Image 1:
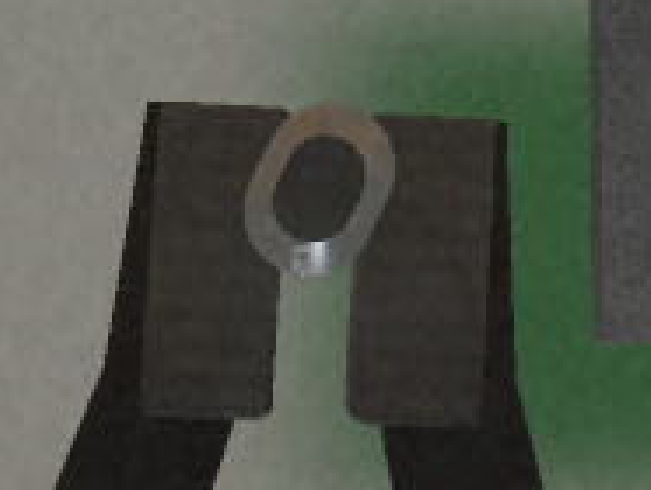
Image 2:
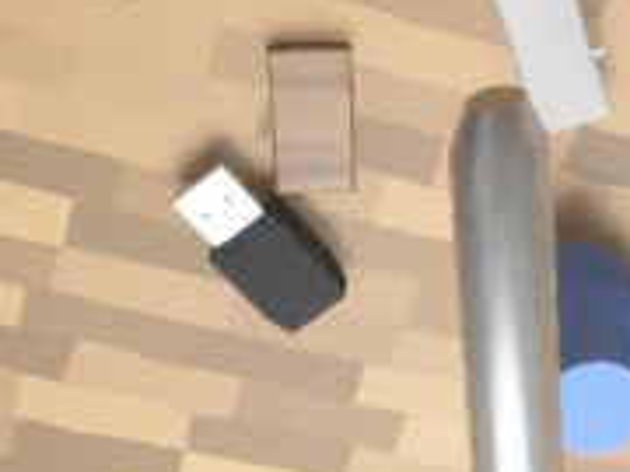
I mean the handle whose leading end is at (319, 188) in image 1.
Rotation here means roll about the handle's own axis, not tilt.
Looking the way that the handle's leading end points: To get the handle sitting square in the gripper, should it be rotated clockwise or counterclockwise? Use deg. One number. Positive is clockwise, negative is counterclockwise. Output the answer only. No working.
22
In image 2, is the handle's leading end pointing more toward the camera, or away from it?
Toward
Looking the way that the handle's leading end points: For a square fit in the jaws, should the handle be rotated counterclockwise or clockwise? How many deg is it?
22 degrees clockwise
